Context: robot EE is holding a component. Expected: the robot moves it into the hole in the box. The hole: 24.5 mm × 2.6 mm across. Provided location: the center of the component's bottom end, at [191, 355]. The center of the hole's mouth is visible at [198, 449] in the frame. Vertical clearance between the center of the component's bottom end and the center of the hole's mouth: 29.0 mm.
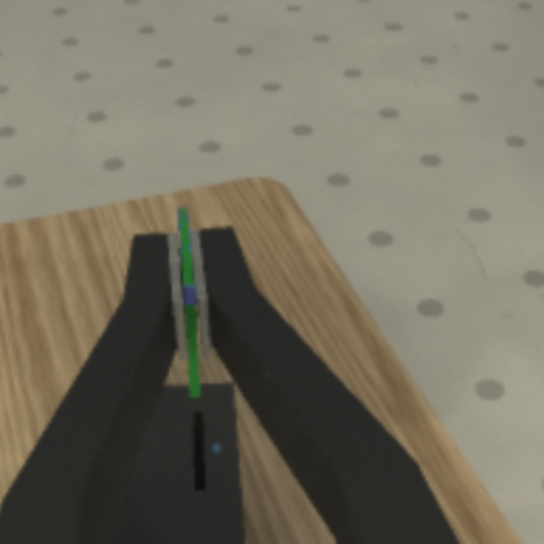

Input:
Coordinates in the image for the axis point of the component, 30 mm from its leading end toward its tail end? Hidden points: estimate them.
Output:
[186, 252]
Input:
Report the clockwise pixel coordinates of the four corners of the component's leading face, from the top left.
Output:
[182, 317], [192, 316], [200, 397], [190, 398]
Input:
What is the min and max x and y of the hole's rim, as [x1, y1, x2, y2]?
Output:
[192, 411, 206, 490]
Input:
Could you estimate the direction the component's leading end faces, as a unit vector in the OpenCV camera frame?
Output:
[0.00, 0.87, 0.50]
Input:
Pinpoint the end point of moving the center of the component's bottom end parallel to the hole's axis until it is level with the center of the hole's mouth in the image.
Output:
[198, 443]
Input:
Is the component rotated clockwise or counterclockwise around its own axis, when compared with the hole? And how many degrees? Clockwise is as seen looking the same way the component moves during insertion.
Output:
Counterclockwise, 3.0°
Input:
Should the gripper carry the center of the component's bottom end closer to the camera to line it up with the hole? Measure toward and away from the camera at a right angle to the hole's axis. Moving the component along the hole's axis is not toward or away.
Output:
Yes
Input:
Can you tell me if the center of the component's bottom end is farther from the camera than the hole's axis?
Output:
Yes
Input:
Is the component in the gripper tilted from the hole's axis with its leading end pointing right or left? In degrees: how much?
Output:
Left, 1.1°
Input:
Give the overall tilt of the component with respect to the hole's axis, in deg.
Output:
3.7°
